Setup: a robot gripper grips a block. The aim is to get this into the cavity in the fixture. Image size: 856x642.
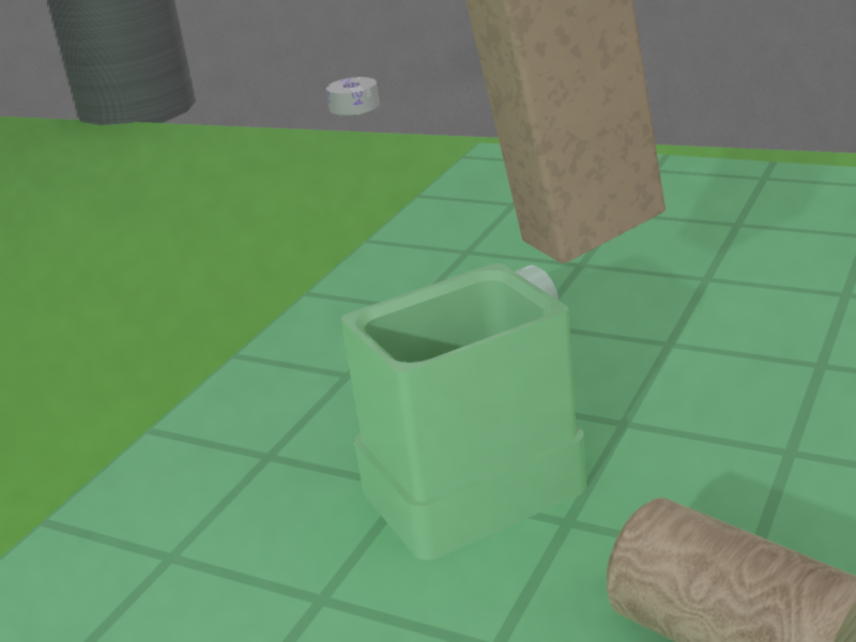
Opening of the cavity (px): (453, 313)
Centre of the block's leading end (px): (593, 225)
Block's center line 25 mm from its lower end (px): (576, 139)
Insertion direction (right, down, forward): [0.11, 0.87, 0.48]
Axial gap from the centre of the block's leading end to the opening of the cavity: 10.6 mm
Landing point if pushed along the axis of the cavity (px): (595, 261)

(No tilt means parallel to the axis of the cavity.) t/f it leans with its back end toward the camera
true

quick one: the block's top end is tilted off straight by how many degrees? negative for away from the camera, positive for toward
+4°

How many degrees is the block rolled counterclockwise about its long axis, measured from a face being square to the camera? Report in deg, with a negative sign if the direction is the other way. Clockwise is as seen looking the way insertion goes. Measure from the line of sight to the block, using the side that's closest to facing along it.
30

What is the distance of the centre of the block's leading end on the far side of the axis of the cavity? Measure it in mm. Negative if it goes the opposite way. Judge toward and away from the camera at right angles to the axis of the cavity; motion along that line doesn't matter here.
22.7

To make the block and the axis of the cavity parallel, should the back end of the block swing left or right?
Right

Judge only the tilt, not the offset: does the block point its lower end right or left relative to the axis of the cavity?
Right

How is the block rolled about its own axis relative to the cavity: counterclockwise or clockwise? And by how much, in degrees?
0 degrees
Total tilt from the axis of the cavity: 9 degrees
